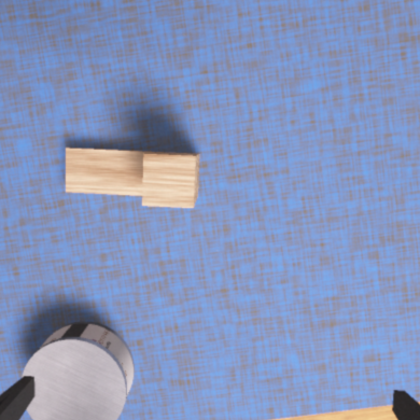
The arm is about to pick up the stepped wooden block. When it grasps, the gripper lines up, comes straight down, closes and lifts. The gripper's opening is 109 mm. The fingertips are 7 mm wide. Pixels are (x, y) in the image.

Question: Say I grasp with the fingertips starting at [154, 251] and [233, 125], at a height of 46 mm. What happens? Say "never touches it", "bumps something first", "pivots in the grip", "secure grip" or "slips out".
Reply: slips out
